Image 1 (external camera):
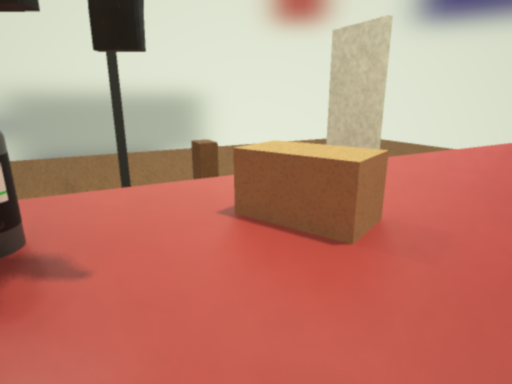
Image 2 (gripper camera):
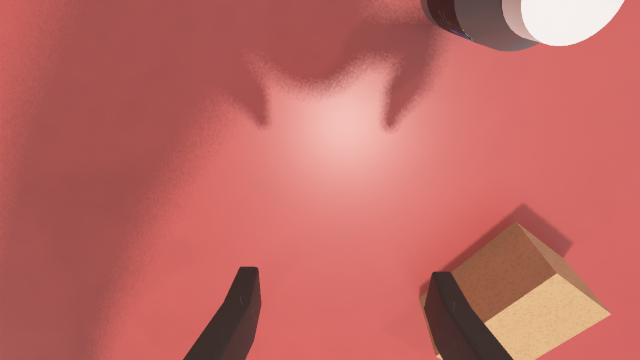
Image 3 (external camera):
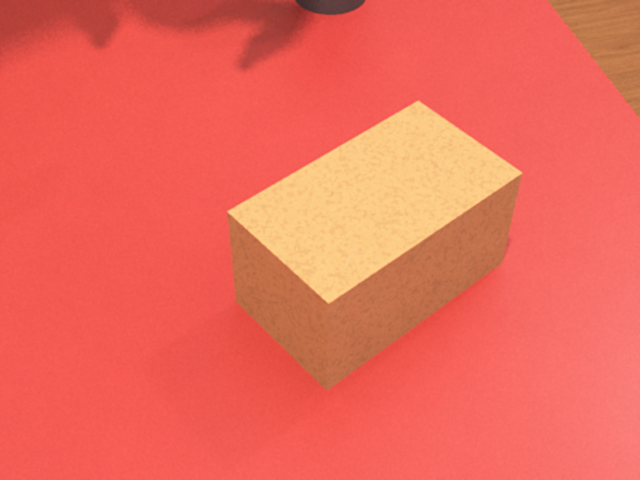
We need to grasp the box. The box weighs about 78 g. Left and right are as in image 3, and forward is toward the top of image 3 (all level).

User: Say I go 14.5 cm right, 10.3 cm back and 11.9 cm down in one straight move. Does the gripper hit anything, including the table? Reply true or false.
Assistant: true
